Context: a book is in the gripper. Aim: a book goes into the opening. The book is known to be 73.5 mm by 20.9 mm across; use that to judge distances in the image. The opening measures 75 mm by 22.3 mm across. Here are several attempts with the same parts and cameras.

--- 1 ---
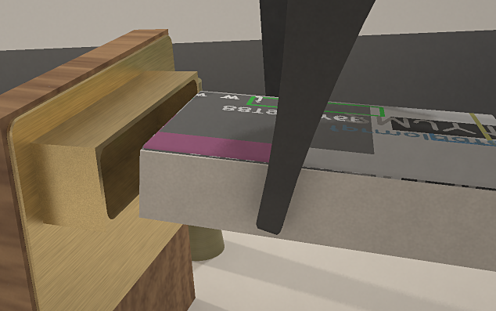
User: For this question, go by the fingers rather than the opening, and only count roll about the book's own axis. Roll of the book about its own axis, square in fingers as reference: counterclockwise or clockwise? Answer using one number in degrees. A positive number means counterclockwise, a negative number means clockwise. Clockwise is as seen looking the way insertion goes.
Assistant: 0
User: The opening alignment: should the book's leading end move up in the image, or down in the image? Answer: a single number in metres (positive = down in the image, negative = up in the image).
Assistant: -0.001
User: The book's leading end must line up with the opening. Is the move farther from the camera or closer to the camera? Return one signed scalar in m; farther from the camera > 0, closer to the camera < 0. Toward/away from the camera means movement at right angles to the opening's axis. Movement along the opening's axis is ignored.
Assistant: 0.004
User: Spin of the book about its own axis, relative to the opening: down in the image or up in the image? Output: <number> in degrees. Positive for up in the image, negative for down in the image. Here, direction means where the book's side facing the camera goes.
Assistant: 5
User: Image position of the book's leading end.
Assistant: (174, 144)

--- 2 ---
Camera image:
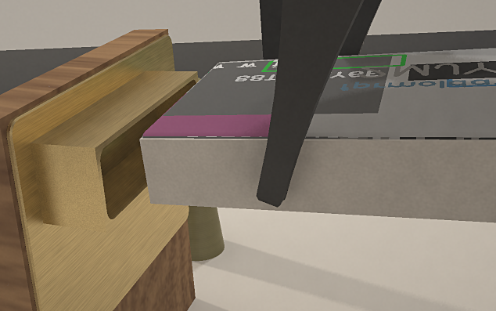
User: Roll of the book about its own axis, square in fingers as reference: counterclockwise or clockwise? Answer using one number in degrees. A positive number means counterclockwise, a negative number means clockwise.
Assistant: 1
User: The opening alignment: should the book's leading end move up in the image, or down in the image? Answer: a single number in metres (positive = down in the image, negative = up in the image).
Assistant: 0.006
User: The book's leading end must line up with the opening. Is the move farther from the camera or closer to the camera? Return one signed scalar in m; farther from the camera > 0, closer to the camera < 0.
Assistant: 0.003
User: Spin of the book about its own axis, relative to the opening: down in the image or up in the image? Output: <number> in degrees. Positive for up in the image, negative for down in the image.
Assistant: -1
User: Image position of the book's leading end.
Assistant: (190, 123)

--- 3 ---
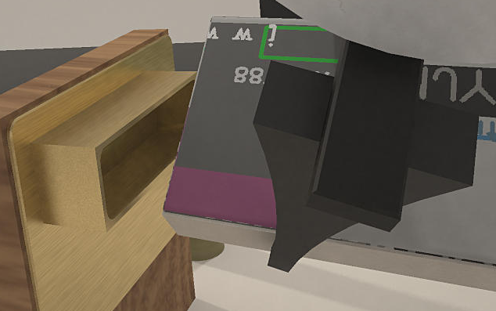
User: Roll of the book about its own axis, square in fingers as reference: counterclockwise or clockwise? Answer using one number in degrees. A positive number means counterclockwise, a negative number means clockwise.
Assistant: 4
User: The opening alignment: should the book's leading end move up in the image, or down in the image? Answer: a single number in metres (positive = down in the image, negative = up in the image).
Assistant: 0.008
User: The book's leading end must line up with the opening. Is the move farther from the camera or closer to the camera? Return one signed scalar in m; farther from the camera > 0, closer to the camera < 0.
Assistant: -0.008
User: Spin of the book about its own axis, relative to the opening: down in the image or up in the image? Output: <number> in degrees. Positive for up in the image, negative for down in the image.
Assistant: -43
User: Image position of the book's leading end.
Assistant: (196, 120)

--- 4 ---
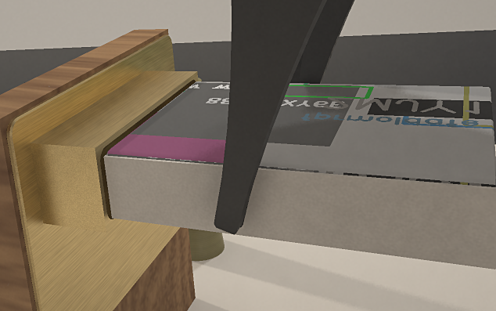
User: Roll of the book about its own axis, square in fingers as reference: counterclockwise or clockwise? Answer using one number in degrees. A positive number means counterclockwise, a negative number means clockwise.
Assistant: 0
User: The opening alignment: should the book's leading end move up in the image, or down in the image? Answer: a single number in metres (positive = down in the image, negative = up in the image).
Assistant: 0.000
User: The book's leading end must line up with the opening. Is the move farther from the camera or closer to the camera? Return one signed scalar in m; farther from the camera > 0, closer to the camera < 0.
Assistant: 0.000
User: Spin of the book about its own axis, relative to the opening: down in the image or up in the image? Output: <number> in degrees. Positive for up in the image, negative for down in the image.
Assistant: 0
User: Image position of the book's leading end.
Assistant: (160, 140)

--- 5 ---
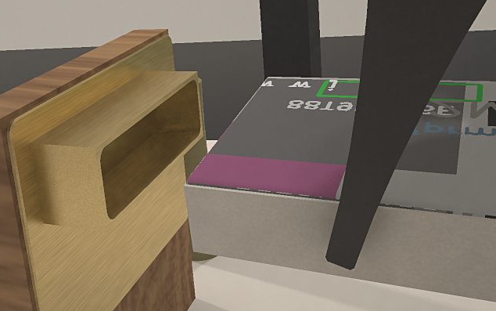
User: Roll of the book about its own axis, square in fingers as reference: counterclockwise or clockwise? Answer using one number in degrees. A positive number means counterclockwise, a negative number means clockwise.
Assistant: 5
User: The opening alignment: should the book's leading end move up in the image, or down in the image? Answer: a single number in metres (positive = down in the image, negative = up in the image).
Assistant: -0.002
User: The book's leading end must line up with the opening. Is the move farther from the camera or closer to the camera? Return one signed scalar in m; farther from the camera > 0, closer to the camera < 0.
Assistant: 0.011
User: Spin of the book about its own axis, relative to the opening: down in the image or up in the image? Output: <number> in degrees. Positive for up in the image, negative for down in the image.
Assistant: -5
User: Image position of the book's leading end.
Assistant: (236, 151)

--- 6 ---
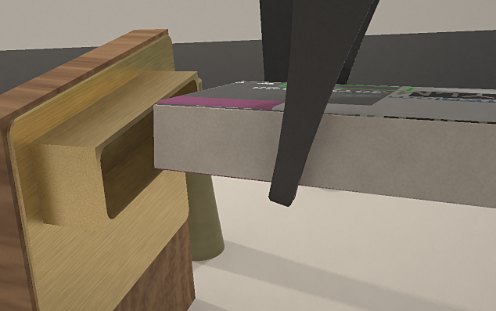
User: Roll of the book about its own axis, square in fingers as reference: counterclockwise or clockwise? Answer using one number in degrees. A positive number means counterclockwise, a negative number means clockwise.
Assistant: -11
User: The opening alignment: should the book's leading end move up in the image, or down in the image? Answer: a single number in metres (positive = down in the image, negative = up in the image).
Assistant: 0.008
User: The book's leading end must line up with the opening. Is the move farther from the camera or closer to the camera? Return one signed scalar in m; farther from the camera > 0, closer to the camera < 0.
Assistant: -0.015
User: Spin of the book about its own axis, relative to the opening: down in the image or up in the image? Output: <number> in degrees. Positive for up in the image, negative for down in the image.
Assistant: 11
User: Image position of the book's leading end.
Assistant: (205, 119)

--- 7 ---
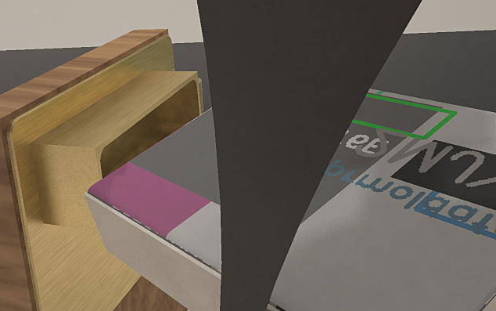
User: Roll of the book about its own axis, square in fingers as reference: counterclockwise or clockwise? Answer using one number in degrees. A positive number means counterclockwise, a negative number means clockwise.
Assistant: 3
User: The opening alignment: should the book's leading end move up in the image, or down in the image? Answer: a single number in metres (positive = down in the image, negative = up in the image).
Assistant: -0.003
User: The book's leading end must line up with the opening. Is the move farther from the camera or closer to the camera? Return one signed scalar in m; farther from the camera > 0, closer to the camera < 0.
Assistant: 0.017
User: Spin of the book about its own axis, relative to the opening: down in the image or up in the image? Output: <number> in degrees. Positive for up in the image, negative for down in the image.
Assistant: -14
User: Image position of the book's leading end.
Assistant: (195, 153)

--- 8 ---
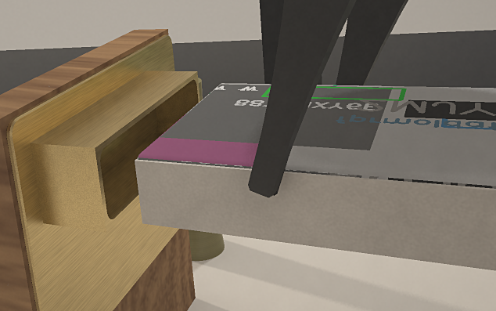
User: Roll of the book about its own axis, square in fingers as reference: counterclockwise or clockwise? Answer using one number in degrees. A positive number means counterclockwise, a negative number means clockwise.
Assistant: 16
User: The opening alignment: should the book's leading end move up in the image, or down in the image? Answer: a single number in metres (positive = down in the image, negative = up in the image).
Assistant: 0.000
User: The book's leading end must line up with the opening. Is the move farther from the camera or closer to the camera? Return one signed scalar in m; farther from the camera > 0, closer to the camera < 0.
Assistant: 0.000
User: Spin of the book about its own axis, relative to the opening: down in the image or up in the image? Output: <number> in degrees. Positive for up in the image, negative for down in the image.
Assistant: 0
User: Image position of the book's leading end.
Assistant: (188, 144)
